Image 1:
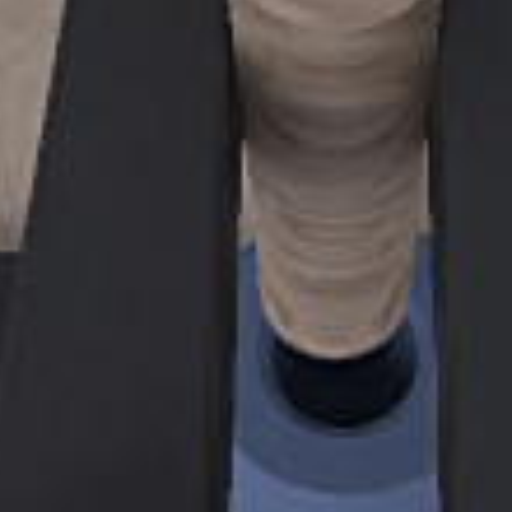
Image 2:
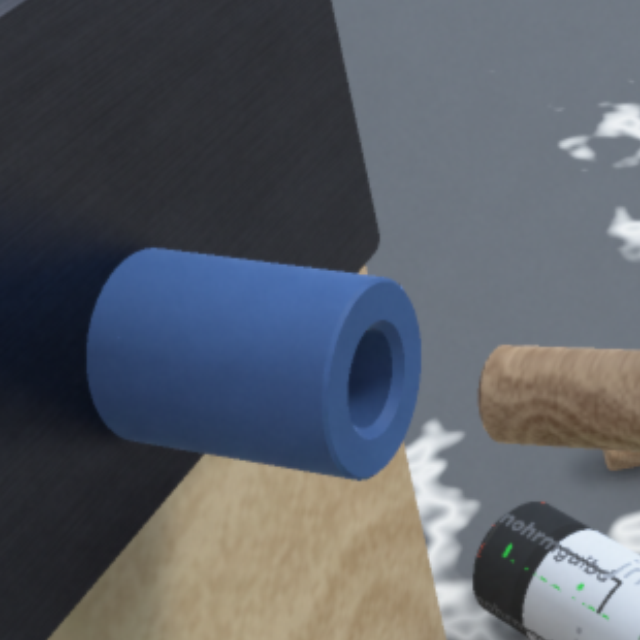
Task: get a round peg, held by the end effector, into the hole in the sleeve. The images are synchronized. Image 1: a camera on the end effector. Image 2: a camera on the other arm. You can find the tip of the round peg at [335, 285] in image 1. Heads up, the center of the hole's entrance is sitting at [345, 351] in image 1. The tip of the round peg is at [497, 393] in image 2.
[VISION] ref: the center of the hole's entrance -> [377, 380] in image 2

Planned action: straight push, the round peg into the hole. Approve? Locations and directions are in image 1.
Not yet. Tilt the round peg's back end 6 degrees away from the viewer, pivoting on its leading end. Move the round peg 0.7 mm to the right. Then push it straight in.
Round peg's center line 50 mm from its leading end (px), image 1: [335, 28]
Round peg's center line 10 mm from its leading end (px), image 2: [592, 398]
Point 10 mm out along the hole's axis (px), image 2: [468, 393]
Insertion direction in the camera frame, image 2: [-0.94, -0.15, 0.31]
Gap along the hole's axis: 12.8 mm
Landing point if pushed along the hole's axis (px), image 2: [380, 376]
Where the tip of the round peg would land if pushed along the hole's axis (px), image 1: [334, 351]
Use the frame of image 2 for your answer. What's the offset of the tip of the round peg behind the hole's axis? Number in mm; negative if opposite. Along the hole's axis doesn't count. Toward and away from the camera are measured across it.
0.5
